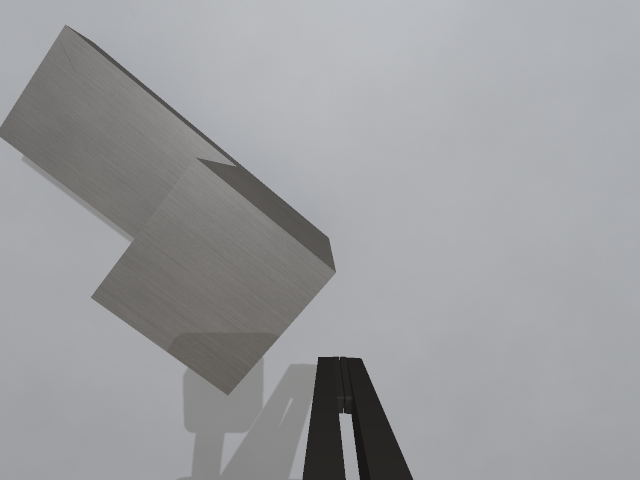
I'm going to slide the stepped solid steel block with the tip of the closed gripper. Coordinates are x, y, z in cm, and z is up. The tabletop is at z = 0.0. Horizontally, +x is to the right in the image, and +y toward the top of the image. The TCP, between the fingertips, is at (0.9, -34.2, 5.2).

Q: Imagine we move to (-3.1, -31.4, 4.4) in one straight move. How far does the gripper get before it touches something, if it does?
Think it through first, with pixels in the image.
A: Path of the gripper's tip: (339, 363) to (231, 284)
Height above the table: 5.2 cm to 4.4 cm
After 1.8 cm, a finger hits the stepped solid steel block at (271, 343).
Answer: About 1.8 cm

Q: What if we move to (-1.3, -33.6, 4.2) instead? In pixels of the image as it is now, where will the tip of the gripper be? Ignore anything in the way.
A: (280, 335)

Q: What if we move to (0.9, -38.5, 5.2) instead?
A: (337, 465)

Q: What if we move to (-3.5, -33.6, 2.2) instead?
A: (237, 314)

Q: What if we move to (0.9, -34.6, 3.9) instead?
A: (336, 353)
